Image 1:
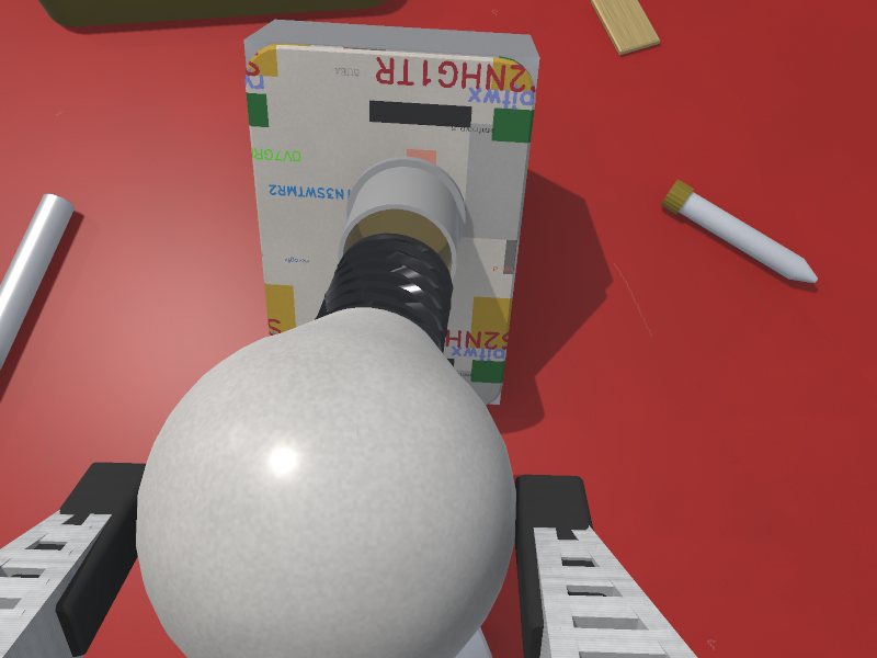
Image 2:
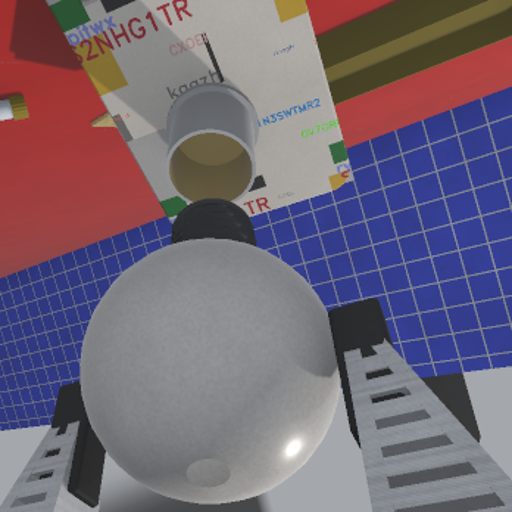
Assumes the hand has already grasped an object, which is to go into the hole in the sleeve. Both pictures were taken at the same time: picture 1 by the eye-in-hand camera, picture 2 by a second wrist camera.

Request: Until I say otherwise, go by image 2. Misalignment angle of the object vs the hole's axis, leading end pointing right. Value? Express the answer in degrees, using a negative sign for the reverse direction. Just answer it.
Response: 0

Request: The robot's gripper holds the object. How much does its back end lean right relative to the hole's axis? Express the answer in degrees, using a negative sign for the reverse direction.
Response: 0

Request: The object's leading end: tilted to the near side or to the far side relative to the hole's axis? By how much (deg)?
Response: Far side, 9°

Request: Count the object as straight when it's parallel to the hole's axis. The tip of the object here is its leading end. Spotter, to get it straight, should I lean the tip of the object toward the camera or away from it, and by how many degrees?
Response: Toward the camera, 9°

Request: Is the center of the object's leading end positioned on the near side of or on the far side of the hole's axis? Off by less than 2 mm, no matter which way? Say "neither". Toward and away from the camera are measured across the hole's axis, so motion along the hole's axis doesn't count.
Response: Far side

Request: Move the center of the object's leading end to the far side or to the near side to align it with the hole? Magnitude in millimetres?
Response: Near side, 7.2 mm

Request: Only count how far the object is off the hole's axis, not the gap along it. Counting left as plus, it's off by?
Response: -1.5 mm

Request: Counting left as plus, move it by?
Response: 1.5 mm
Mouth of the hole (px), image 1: (397, 260)
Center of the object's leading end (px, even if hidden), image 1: (395, 280)
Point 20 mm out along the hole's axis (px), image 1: (389, 299)
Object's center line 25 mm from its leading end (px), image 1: (374, 358)
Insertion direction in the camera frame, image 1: [0.03, -0.53, 0.85]
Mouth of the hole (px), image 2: (210, 170)
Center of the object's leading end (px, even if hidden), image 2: (213, 234)
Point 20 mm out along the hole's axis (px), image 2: (209, 206)
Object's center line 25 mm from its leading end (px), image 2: (212, 280)
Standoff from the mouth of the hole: 24.3 mm
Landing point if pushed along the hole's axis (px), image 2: (214, 189)
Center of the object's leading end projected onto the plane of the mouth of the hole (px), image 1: (404, 234)

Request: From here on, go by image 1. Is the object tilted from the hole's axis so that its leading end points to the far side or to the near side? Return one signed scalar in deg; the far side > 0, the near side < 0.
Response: -9
